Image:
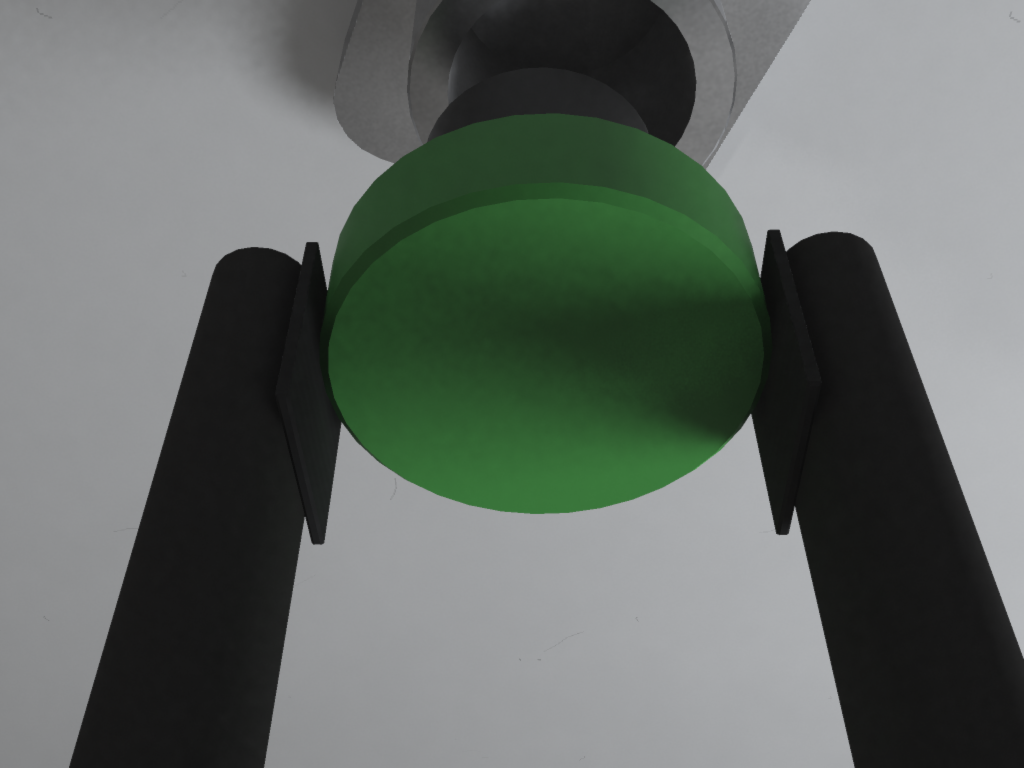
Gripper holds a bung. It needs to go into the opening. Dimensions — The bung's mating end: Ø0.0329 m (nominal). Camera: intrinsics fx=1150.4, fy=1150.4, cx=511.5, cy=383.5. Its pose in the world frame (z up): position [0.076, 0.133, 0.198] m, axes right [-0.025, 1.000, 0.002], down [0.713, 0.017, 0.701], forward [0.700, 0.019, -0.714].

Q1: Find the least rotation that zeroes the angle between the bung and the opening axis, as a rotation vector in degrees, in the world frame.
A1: [0, 0, 0]
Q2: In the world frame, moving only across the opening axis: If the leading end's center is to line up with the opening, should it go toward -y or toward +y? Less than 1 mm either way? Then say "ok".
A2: +y
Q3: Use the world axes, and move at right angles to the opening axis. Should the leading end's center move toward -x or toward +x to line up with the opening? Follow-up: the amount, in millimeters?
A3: +x, 0.2 mm
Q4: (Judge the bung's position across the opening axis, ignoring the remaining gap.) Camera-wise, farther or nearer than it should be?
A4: Nearer
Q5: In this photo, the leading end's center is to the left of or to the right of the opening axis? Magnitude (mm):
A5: left, 4.8 mm
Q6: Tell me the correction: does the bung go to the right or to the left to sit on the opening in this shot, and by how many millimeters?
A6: To the right, 4.8 millimeters
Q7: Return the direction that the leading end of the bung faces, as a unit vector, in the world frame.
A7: [0.00, 0.00, -1.00]
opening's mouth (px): [571, 96]
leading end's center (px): [538, 172]
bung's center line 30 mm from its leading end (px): [543, 333]
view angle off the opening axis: 31°
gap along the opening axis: 18.6 mm
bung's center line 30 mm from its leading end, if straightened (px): [543, 333]
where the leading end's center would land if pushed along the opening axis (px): [536, 94]
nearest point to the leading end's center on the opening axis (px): [577, 174]
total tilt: 0°
